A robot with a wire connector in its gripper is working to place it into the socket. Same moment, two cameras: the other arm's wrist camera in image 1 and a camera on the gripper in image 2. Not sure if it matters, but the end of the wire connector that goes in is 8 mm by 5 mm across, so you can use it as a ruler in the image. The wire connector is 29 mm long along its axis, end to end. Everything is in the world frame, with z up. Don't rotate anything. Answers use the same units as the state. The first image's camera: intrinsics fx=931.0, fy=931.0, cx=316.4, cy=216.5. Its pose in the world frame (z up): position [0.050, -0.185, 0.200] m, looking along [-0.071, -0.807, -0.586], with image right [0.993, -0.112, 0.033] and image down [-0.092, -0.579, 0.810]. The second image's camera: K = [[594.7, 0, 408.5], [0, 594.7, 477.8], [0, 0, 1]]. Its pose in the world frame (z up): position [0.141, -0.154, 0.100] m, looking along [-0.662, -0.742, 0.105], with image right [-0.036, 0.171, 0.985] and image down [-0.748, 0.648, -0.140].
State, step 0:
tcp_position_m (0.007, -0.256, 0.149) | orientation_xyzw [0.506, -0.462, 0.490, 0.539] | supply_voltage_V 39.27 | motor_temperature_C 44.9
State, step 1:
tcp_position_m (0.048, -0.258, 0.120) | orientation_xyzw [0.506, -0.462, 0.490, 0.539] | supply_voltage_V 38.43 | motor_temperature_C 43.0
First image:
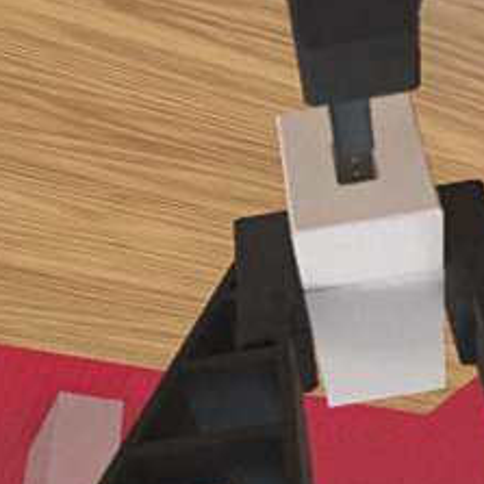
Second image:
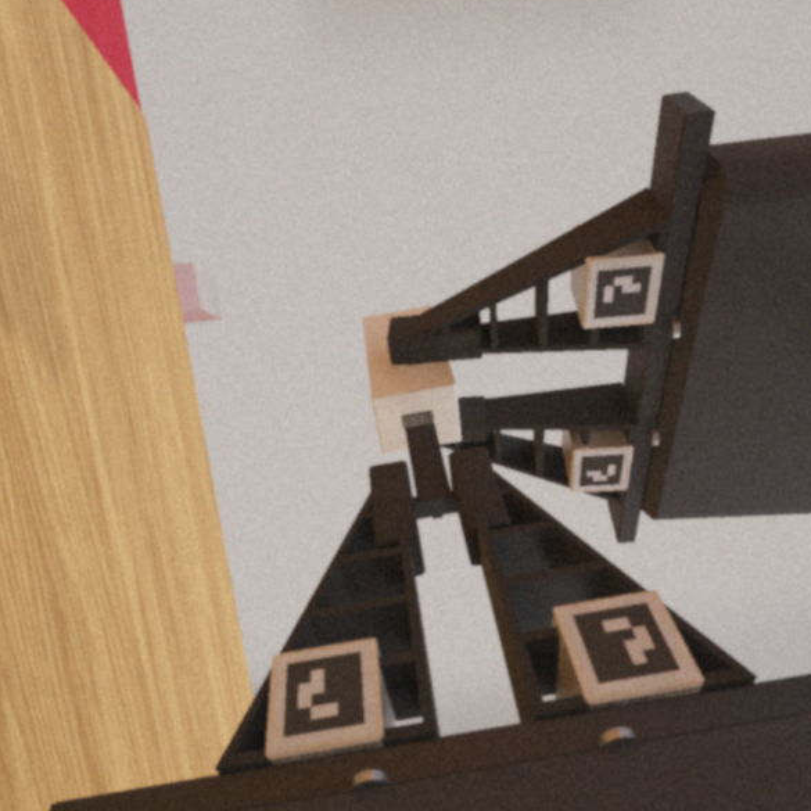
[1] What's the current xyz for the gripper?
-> (0.048, -0.258, 0.120)
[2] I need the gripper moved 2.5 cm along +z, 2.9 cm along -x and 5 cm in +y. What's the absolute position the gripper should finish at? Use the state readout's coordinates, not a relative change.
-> (0.019, -0.208, 0.145)
